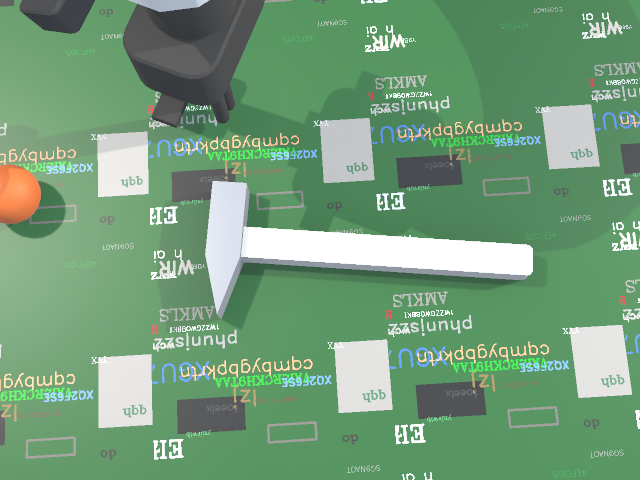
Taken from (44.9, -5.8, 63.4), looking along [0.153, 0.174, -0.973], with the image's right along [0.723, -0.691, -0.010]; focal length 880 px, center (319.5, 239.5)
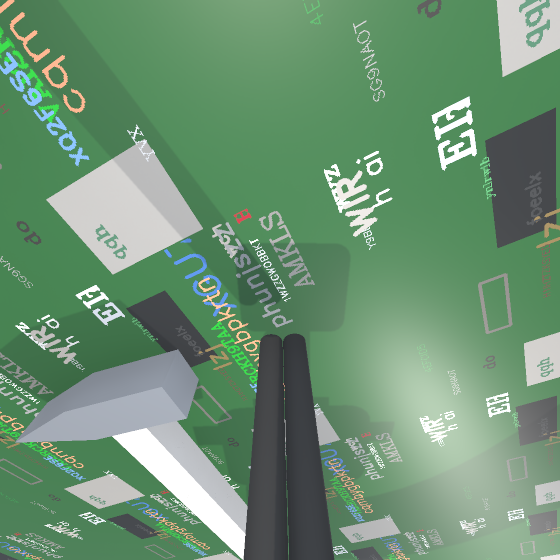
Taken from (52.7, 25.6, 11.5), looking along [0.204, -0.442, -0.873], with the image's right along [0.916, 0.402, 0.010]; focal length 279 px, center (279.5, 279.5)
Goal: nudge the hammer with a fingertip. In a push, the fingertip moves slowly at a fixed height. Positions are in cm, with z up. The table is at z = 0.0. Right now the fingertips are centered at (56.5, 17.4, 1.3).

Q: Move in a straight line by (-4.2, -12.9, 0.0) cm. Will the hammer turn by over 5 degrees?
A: Yes
